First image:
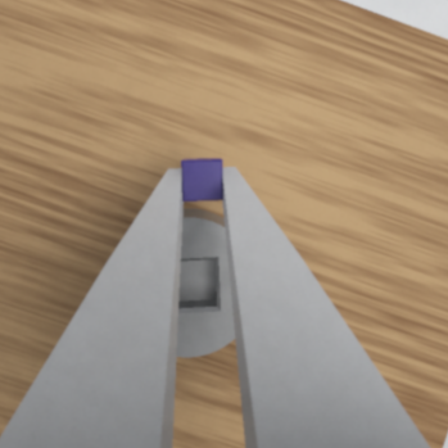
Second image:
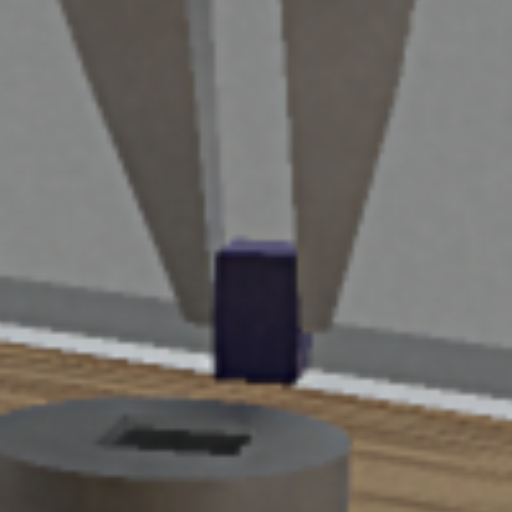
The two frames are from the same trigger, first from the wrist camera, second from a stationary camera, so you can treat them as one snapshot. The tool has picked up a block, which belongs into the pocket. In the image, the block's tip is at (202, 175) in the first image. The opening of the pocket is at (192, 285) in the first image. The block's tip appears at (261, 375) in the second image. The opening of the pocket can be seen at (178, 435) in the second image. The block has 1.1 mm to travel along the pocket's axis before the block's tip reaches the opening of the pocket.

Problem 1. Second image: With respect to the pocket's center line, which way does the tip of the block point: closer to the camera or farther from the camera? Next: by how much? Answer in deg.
0°
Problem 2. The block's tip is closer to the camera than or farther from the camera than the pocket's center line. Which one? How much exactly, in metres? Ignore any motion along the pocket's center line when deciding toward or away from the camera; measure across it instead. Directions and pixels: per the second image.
0.043 m farther
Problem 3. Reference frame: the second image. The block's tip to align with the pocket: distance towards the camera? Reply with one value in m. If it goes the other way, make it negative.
+0.043
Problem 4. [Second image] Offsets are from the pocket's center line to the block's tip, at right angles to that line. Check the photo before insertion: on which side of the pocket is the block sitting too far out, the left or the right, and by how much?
The right, 13 mm
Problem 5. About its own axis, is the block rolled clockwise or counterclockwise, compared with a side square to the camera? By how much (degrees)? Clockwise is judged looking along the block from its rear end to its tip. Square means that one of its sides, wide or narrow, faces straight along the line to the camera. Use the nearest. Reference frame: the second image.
Can't tell exactly from this view: probably between 32° clockwise and 4° clockwise. A closer look or another angle would help.
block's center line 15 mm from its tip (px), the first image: (202, 178)
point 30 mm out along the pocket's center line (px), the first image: (190, 318)
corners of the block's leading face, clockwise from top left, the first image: (185, 160), (217, 159), (218, 191), (186, 192)
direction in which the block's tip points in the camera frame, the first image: [-0.03, 0.00, 1.00]
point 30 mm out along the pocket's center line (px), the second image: (185, 241)
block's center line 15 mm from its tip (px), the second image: (264, 288)
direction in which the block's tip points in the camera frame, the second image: [-0.05, 0.98, 0.17]
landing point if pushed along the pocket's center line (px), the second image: (261, 382)
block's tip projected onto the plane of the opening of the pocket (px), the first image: (202, 175)
